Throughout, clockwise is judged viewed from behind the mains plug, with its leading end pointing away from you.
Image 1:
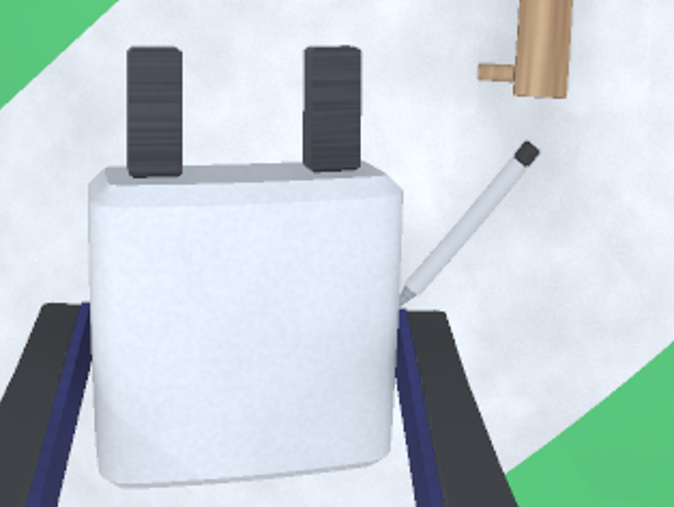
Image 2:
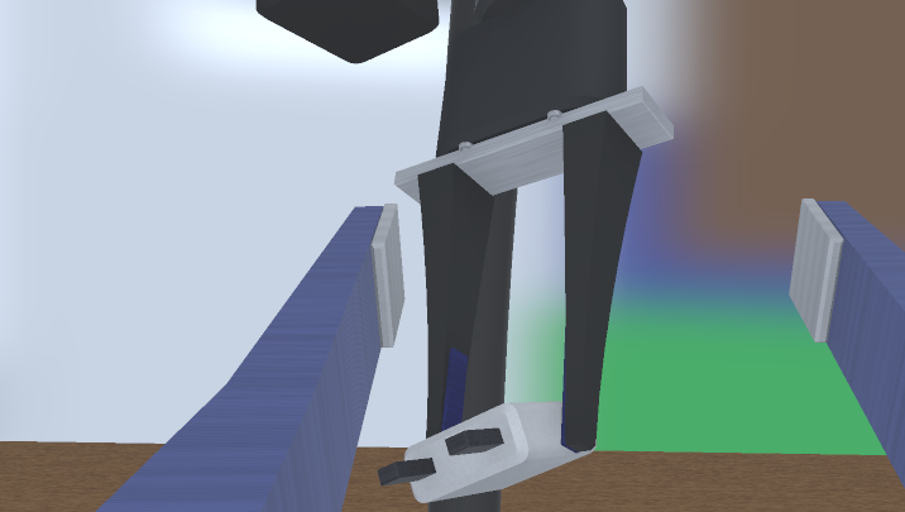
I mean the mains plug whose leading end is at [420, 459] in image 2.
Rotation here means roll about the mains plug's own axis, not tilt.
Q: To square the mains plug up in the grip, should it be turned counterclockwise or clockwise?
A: Counterclockwise
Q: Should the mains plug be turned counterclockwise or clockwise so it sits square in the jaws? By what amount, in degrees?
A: Counterclockwise, 12.6°
